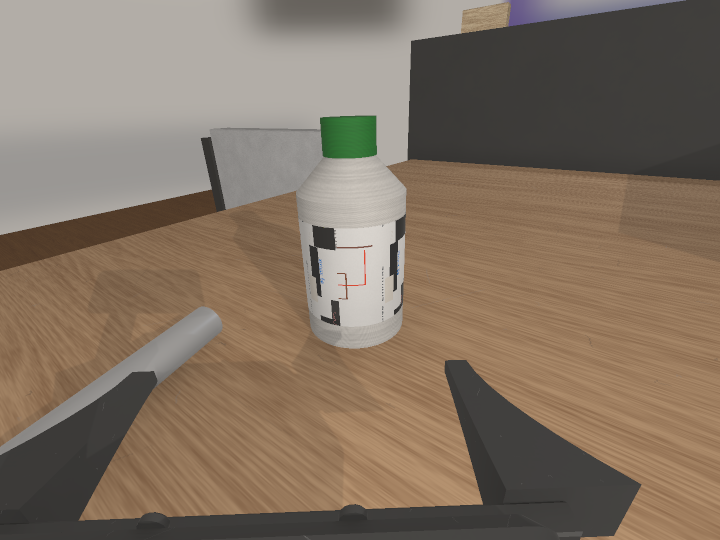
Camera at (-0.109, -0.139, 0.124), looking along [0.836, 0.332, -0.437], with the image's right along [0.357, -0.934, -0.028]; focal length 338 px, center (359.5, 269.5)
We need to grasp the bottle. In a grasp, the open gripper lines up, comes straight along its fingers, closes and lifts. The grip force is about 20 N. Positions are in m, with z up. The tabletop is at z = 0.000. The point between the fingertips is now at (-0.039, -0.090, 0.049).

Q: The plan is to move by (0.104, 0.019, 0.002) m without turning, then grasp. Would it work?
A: Yes
